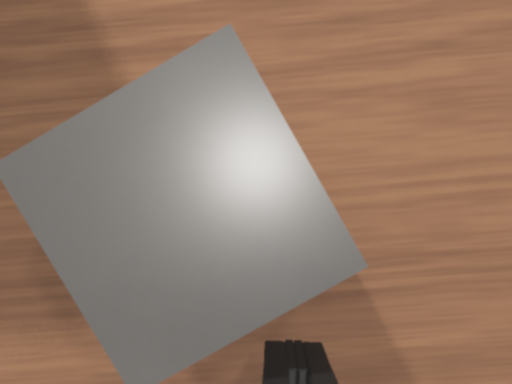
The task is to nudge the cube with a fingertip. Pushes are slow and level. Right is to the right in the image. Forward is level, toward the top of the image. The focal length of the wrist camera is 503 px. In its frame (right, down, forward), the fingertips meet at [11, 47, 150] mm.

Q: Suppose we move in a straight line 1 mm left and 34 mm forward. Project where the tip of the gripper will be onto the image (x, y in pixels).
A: [291, 238]

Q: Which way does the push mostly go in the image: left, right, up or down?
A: up

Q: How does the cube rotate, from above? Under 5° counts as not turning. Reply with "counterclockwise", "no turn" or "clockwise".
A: counterclockwise
